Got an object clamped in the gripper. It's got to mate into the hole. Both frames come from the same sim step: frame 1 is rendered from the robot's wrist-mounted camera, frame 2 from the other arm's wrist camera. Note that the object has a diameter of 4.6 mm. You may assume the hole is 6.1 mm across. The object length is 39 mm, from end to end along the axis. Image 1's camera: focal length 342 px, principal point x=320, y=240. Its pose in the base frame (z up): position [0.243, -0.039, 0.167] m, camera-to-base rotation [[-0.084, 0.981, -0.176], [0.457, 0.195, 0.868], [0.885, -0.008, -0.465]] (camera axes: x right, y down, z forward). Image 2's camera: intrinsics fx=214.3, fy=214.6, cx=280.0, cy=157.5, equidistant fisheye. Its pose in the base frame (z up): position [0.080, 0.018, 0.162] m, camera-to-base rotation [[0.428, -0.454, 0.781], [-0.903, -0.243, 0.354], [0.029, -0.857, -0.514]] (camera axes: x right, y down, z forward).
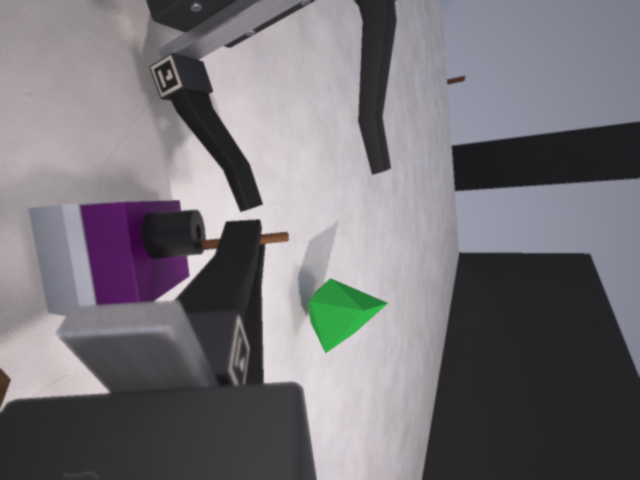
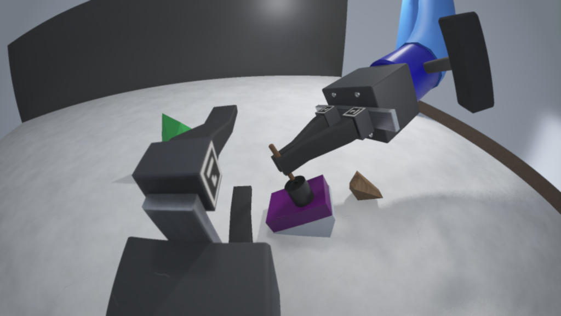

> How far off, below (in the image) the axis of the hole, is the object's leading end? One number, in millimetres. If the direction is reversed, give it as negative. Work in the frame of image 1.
5.9
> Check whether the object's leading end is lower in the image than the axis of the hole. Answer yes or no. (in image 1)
yes
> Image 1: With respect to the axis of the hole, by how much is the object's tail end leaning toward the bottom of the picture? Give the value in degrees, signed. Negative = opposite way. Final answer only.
-1
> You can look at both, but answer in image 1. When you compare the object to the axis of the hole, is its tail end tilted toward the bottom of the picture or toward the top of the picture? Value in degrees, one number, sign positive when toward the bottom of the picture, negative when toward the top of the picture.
-1
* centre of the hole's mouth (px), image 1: x=198, y=232
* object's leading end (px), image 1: x=202, y=245
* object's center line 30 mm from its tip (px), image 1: x=269, y=238
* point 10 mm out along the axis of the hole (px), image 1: x=221, y=230
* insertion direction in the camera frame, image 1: [-1.00, 0.08, -0.04]
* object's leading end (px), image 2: x=293, y=179
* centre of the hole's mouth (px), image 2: x=294, y=183
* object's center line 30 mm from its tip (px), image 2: x=275, y=153
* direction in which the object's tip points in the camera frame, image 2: [0.50, 0.76, 0.42]
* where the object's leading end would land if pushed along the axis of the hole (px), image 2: x=293, y=179
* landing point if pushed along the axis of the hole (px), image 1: x=201, y=245
